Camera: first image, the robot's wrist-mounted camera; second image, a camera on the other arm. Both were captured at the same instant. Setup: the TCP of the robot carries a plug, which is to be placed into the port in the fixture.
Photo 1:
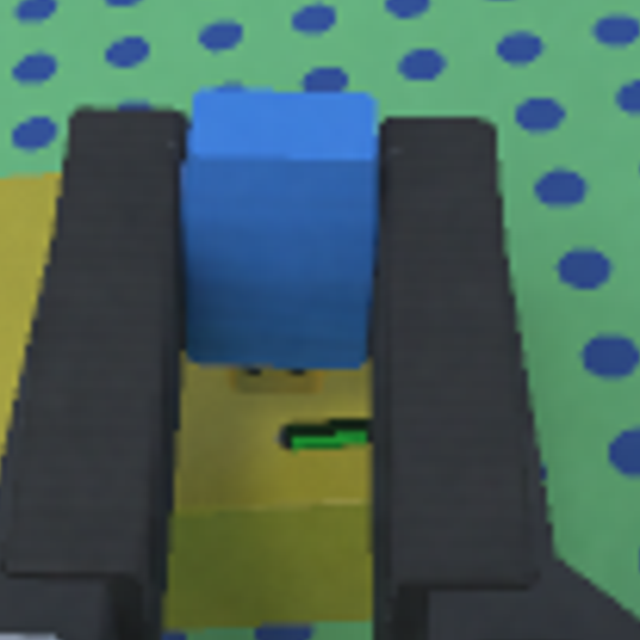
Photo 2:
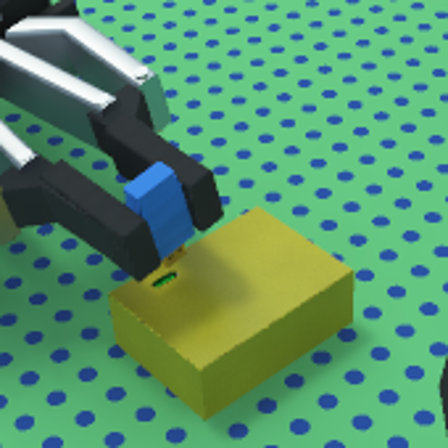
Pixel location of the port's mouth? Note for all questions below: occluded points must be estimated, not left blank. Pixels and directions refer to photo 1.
(327, 434)
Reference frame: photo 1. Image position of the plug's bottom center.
(275, 383)
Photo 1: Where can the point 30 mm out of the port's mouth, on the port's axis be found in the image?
(273, 207)
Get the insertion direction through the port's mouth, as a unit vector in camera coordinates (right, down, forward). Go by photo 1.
[0.13, 0.68, 0.72]
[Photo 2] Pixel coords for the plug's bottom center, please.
(175, 259)
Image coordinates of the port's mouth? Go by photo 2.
(164, 279)
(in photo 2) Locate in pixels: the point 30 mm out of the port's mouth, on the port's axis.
(154, 197)
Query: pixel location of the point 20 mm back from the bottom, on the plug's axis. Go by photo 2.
(158, 210)
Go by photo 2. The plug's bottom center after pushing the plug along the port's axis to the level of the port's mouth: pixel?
(177, 275)
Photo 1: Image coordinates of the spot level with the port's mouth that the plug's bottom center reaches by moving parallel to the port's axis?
(287, 425)
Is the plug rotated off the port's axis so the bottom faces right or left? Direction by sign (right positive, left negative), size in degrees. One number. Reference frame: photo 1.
-10
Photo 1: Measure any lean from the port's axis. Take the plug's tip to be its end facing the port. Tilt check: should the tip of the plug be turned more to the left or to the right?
right
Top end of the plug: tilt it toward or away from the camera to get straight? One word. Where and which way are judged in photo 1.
away
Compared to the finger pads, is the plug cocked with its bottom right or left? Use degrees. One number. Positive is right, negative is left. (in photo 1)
0
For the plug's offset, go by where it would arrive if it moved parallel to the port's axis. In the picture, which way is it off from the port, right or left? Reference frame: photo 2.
right
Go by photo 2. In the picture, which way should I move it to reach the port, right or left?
left
